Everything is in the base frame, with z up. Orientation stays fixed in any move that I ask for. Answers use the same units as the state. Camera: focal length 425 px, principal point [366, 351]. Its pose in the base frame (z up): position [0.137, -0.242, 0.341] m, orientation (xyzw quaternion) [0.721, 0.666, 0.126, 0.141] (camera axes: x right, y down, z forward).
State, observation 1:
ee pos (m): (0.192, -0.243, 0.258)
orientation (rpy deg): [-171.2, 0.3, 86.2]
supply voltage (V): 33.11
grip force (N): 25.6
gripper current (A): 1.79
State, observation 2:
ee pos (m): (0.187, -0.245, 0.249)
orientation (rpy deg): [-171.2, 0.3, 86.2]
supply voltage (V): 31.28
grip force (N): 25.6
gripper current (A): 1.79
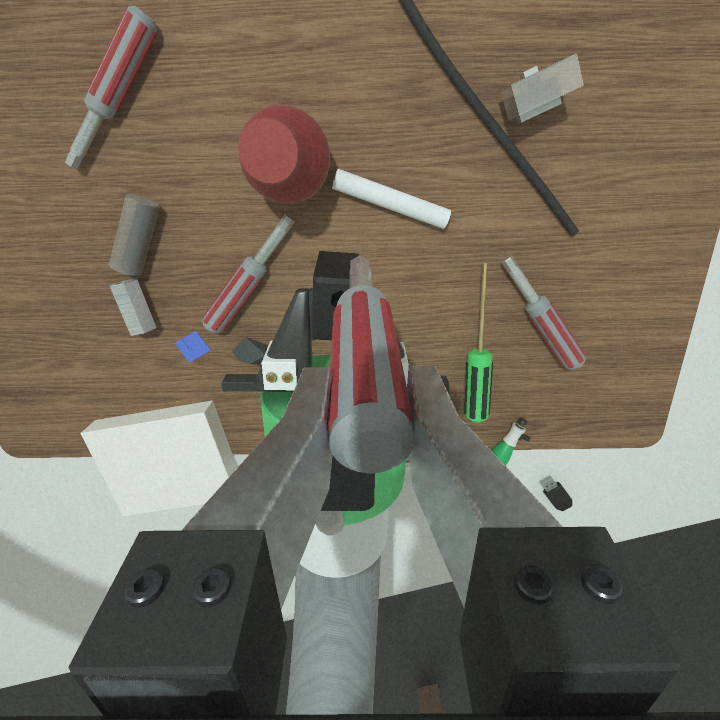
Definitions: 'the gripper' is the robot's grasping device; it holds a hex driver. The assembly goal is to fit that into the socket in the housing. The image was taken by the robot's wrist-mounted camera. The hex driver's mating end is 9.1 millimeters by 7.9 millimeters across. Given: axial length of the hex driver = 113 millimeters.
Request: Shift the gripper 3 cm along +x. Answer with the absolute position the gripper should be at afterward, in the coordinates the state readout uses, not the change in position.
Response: (0.217, -0.245, 0.249)
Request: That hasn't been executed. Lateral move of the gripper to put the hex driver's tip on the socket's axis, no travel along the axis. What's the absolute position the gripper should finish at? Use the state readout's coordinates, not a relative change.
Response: (0.203, -0.255, 0.247)
